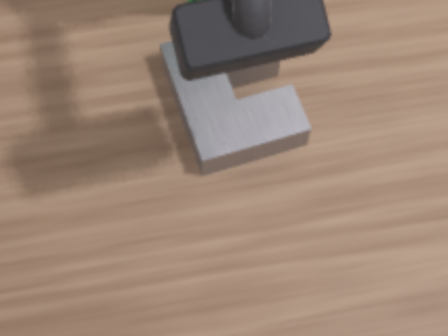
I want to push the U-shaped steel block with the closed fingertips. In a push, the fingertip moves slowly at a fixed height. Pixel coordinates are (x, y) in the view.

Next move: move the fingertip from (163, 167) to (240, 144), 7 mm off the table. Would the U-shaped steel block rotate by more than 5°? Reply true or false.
true
